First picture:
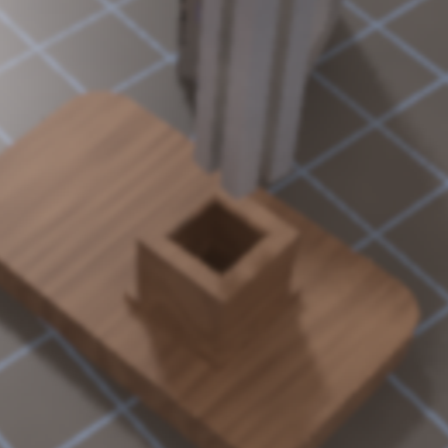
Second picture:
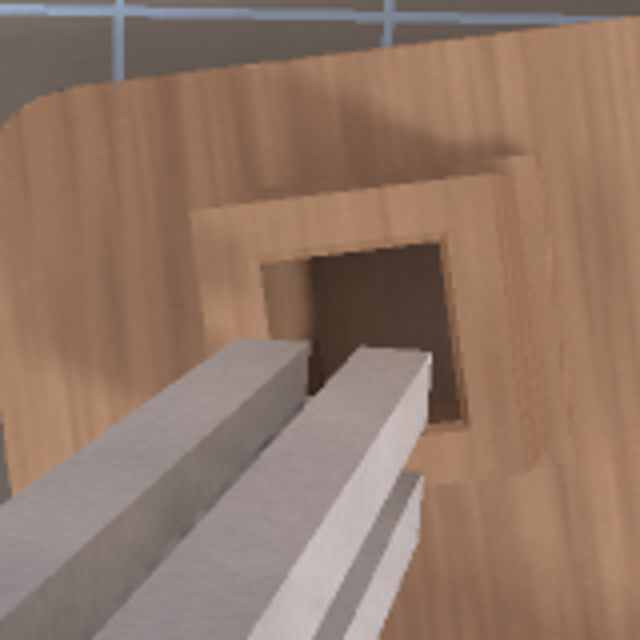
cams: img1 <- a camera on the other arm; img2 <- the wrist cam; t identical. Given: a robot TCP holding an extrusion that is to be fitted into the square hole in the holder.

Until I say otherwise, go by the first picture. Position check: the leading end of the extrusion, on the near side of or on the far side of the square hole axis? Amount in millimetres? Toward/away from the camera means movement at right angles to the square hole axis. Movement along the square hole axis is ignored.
far side, 5.4 mm

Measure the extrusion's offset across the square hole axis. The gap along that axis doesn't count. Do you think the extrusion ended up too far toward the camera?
No

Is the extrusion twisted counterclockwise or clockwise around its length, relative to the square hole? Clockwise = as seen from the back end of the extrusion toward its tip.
clockwise

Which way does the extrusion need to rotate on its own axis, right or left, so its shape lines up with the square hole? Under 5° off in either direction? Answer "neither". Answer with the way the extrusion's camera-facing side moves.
right

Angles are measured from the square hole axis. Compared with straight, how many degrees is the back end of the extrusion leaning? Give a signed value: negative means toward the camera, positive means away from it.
+5°

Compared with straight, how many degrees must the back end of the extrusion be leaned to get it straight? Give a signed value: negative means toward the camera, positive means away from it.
-5°

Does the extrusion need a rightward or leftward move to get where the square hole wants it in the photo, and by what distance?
Leftward, 3.6 mm

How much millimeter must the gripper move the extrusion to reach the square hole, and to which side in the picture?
3.6 mm to the left
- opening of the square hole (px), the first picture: (218, 235)
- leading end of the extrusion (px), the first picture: (241, 166)
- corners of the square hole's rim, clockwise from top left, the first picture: (168, 236), (214, 197), (267, 234), (221, 275)
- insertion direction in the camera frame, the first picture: [0.03, 0.55, 0.84]
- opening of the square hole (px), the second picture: (358, 342)
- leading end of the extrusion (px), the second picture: (328, 439)
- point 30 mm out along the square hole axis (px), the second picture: (277, 371)
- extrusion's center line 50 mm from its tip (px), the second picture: (195, 611)
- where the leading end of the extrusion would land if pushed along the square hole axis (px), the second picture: (371, 415)
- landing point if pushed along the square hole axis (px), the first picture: (235, 218)

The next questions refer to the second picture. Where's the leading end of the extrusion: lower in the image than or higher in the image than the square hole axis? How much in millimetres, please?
lower, 6.4 mm

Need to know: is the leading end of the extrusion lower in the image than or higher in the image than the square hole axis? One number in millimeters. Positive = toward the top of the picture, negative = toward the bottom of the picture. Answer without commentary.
-6.4
